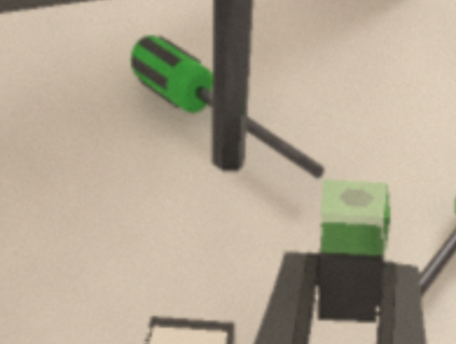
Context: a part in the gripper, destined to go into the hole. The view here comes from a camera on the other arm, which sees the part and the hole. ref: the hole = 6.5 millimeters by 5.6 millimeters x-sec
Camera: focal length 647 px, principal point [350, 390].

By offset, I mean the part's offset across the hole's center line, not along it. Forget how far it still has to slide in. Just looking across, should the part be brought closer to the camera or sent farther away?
closer
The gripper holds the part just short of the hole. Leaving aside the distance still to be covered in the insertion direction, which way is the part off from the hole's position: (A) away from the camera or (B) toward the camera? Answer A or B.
A
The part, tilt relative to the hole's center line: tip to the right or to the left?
left
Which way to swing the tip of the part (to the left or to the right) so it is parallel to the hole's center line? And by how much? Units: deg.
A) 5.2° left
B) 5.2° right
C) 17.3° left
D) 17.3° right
B
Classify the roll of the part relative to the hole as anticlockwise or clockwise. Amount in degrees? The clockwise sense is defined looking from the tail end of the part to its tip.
Unclear from this view: probably between 9.0° clockwise and 21.0° anticlockwise. A closer look or another angle would help.
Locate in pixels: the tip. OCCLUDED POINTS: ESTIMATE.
[228, 165]
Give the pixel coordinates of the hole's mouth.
[356, 197]
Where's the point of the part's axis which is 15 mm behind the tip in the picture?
[231, 77]
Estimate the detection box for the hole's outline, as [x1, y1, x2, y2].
[338, 188, 373, 207]
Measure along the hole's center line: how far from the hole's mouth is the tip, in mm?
3 mm
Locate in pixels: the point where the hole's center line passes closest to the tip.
[357, 184]
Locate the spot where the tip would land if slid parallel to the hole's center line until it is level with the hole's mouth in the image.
[229, 179]
